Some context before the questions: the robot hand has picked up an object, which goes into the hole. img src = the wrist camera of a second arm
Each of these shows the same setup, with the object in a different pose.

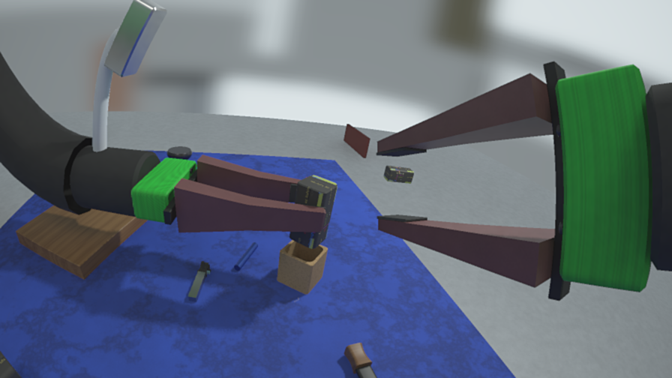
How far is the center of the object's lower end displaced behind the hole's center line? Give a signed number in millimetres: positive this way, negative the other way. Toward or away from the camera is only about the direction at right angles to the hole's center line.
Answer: -2.2

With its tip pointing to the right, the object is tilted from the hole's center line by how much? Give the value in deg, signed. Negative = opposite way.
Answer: -1

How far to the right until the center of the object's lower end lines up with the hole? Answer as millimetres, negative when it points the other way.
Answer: -1.4

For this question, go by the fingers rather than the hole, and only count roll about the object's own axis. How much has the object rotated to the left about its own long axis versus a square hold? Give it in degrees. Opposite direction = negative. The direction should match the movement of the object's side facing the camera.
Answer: 31

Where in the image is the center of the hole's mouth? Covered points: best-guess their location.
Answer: (304, 249)

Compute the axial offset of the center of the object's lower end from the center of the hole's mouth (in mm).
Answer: 14.8 mm

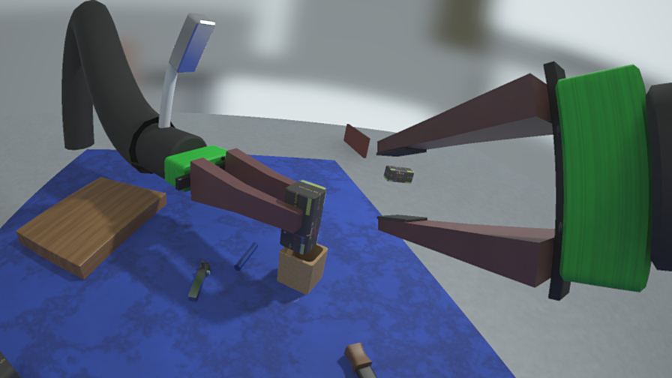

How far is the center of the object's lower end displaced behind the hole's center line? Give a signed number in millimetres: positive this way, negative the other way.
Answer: -6.6

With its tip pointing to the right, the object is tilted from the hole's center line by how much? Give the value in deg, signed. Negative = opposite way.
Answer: 0

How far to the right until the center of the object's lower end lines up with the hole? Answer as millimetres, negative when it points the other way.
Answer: 6.1

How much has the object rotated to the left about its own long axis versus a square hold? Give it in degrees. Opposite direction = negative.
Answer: -2

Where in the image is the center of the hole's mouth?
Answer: (304, 249)

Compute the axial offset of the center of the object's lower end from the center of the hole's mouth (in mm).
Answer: 10.5 mm

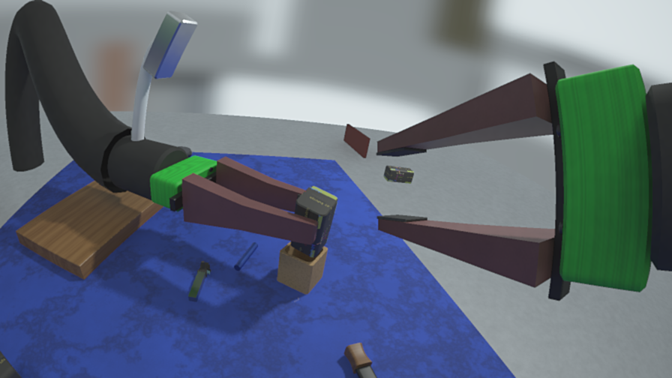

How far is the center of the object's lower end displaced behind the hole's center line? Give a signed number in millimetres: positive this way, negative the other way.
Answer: -1.2

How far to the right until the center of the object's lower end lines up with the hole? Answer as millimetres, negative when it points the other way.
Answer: -3.0

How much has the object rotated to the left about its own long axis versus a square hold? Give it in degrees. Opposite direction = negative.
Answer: 10

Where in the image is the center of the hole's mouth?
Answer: (304, 249)

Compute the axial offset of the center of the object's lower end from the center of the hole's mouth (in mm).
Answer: 9.2 mm

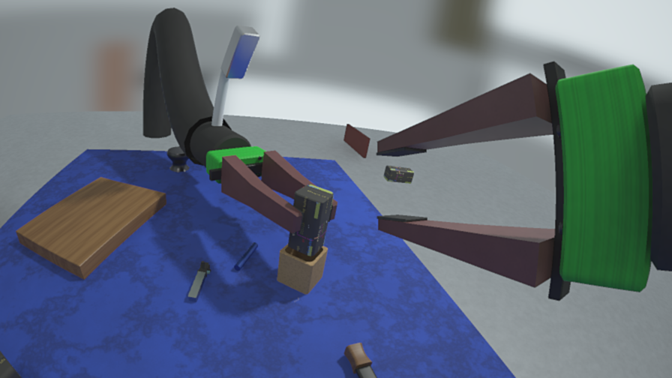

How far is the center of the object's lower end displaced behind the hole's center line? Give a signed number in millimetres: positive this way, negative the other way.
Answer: 0.7

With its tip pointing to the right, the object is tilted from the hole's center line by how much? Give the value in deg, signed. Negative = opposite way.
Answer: 0

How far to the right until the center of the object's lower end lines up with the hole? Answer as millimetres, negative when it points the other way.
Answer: -0.8

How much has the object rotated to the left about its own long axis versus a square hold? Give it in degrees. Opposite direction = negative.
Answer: -21

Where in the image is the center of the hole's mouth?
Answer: (304, 249)

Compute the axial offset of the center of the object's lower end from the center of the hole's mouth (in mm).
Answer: 4.5 mm

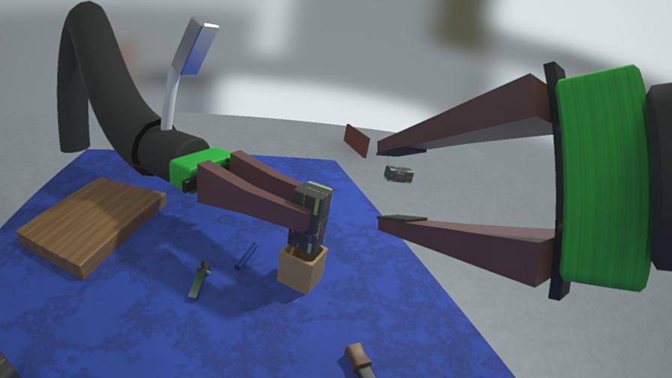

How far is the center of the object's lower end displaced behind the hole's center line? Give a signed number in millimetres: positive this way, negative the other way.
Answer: 0.0

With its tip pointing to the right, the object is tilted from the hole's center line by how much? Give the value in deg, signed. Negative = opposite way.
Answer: 0

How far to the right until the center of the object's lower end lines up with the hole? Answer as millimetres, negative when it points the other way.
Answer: 0.0

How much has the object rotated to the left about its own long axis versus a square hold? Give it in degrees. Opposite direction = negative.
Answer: 0

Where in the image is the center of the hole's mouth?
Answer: (304, 249)

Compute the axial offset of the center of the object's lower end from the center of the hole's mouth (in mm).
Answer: 7.9 mm

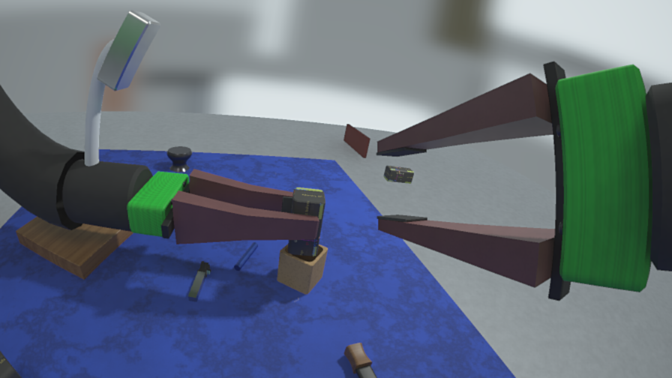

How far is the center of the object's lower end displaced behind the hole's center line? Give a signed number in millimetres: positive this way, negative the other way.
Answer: 0.8

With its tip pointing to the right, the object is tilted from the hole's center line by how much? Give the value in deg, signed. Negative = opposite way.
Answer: 1

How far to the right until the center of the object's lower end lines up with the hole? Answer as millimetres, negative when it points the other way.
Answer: 2.1

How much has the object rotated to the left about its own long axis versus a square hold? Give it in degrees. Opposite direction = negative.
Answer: 4

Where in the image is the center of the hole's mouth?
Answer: (304, 249)

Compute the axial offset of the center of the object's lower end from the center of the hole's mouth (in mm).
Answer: 1.9 mm

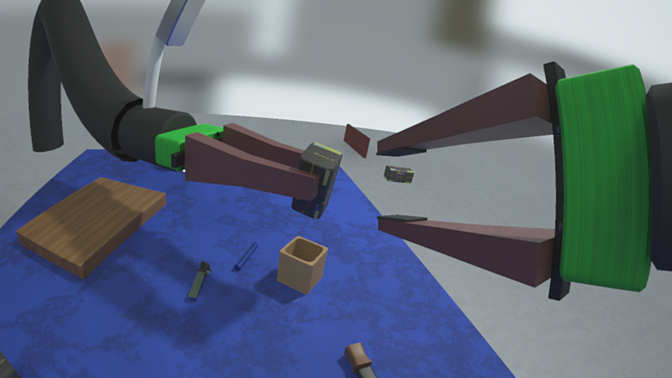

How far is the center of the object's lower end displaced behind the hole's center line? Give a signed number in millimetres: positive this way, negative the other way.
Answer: 1.7

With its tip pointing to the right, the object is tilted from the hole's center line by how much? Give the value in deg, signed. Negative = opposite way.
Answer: -3

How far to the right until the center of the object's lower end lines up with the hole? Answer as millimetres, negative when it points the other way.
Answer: 1.2

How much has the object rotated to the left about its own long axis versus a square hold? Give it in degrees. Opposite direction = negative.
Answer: -3

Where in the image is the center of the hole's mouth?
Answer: (304, 249)

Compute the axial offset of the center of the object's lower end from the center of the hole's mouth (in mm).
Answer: 45.5 mm

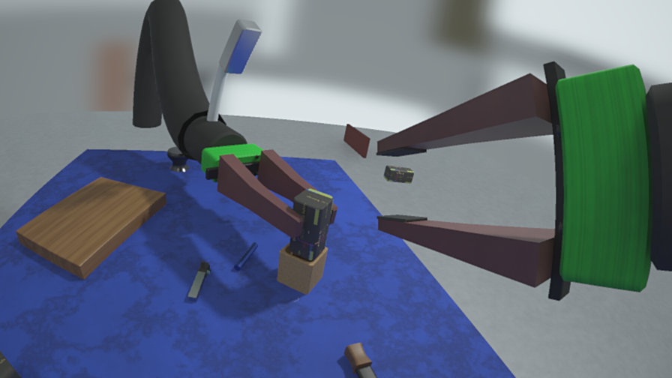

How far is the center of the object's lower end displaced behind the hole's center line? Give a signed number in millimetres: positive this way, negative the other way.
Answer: -1.0

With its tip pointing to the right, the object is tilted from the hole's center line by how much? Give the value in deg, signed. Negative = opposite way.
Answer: 2

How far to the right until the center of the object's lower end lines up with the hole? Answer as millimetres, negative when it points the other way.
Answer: -2.6

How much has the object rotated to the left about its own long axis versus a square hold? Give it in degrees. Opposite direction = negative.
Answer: -18

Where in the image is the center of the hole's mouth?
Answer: (304, 249)

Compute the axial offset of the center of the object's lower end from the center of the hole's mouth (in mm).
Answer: 2.2 mm
